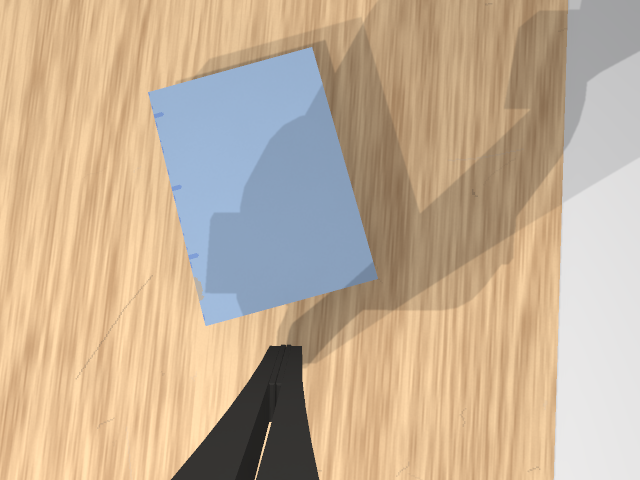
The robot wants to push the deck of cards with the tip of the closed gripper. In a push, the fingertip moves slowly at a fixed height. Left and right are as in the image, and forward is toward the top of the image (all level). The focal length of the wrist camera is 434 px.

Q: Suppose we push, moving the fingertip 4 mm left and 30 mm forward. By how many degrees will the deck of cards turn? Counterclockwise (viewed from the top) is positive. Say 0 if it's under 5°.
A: 0
